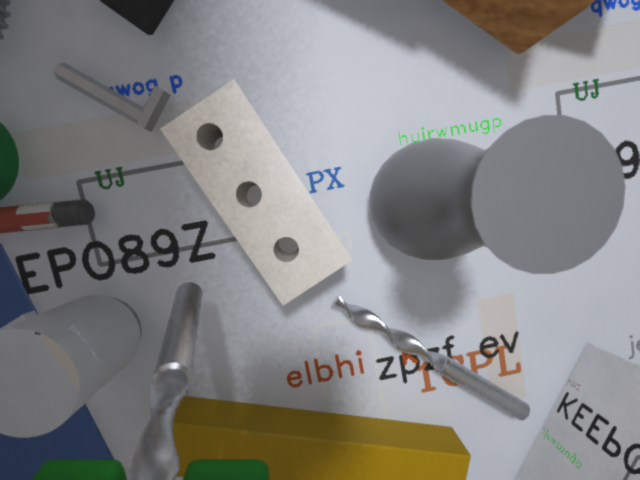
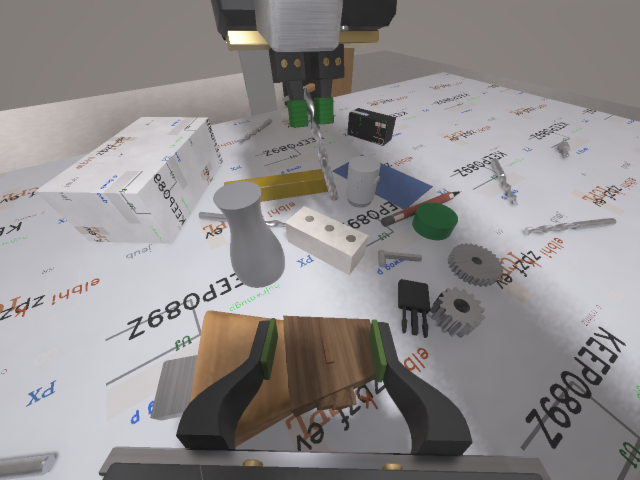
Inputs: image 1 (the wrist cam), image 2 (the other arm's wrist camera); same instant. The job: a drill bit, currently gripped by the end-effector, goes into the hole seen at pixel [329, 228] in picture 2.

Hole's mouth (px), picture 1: x=248, y=194
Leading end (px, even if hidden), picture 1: x=189, y=292
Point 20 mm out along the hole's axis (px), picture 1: x=236, y=192
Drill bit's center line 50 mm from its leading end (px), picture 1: x=162, y=427
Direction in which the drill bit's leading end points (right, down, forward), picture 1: [-0.24, -0.34, 0.91]
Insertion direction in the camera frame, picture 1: [-0.05, -0.11, 0.99]
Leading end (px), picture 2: x=334, y=199
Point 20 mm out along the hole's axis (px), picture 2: x=329, y=208
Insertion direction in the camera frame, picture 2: [0.01, 0.67, 0.74]
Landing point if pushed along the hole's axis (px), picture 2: x=334, y=202
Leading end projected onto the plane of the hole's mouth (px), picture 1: x=192, y=289

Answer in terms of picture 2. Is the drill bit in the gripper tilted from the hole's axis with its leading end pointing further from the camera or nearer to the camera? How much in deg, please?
Nearer, 8°

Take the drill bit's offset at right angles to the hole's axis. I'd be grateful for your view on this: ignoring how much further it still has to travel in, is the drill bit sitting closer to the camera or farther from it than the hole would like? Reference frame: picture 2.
farther

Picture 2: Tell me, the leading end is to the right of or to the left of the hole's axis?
Right

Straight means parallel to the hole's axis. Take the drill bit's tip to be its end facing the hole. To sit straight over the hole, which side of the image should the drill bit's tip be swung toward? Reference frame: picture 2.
Left

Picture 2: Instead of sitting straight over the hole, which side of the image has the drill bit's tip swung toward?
Right

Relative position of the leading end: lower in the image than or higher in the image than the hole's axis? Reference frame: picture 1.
Lower

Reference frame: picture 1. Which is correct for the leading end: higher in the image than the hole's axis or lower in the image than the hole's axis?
Lower
